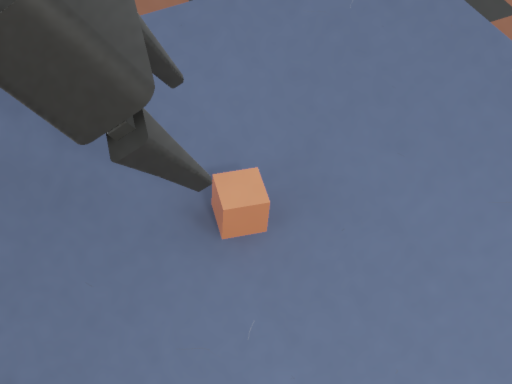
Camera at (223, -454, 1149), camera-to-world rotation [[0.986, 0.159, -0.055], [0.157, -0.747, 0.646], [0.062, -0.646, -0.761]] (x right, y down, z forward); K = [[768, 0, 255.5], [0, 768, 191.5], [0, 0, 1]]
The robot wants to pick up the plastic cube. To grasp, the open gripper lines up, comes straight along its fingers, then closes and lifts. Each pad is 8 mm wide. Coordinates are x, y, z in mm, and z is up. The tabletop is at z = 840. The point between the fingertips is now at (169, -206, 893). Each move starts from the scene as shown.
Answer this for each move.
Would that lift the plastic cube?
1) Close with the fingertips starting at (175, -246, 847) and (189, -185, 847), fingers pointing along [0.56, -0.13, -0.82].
No
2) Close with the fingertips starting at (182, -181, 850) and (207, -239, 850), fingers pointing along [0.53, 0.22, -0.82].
Yes
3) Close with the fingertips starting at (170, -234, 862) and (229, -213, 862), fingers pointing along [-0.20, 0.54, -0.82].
No
